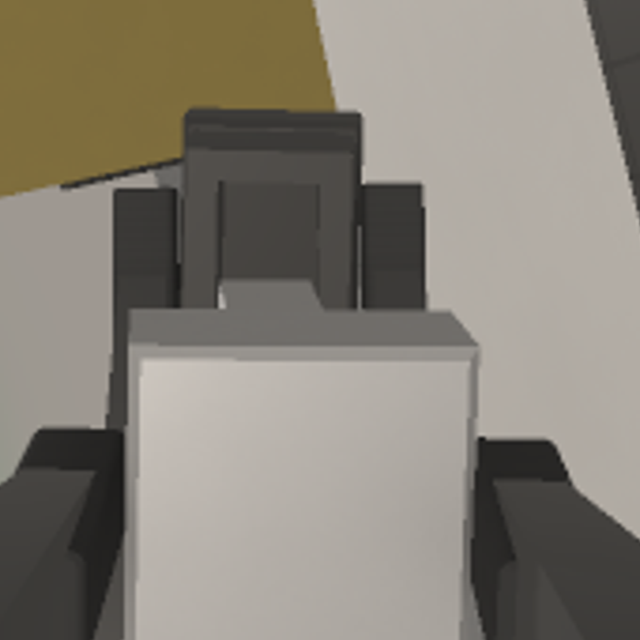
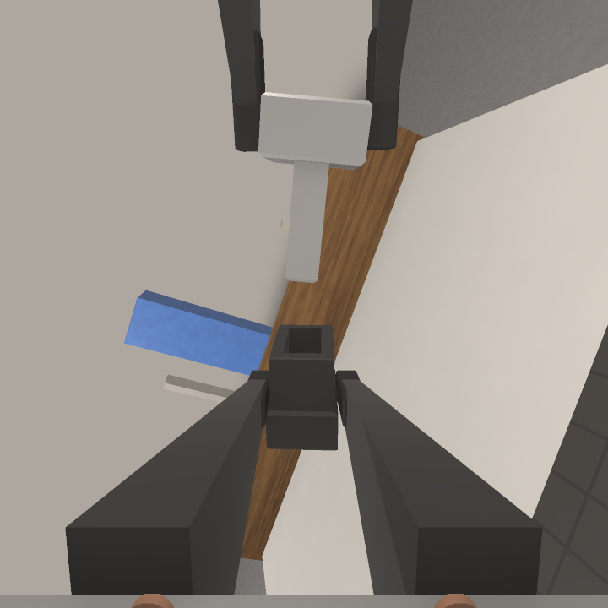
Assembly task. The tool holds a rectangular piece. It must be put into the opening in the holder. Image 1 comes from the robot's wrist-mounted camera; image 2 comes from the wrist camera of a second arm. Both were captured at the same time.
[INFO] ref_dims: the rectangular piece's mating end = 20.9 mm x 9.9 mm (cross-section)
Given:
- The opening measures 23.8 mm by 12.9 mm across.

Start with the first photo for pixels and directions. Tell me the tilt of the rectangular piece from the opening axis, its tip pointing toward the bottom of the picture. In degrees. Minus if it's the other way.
0
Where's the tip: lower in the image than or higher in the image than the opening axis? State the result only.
Lower
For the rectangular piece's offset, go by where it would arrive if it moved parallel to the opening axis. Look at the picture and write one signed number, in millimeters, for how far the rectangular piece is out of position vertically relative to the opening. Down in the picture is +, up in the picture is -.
+5.6 mm
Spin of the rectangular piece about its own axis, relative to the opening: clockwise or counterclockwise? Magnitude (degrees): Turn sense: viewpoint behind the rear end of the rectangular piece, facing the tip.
0°
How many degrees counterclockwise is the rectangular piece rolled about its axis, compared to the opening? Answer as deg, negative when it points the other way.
0
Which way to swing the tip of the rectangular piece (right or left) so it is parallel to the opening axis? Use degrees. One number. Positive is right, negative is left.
5
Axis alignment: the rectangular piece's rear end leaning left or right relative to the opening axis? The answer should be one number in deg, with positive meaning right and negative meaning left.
5
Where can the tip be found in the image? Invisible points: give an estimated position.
(261, 369)
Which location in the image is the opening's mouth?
(266, 276)
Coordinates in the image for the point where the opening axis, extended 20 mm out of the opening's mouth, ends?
(262, 310)
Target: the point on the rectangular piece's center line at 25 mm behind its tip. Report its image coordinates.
(278, 432)
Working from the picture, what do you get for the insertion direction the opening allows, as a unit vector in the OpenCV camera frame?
[-0.02, -0.10, 0.99]
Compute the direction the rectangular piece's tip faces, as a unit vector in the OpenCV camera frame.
[-0.11, -0.10, 0.99]
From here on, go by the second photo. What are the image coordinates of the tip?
(302, 275)
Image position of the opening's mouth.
(303, 339)
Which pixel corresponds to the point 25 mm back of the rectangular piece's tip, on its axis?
(309, 198)
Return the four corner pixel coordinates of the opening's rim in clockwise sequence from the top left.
(288, 328), (321, 328), (321, 353), (283, 352)
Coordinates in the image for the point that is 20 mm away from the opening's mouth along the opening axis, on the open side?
(303, 286)
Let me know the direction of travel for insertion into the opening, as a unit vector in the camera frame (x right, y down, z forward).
[0.01, 0.96, 0.29]
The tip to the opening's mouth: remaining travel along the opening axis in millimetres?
25.3 mm
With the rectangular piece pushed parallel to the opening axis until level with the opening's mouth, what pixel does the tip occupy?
(303, 345)
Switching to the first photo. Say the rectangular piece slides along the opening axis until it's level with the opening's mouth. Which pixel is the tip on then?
(266, 320)
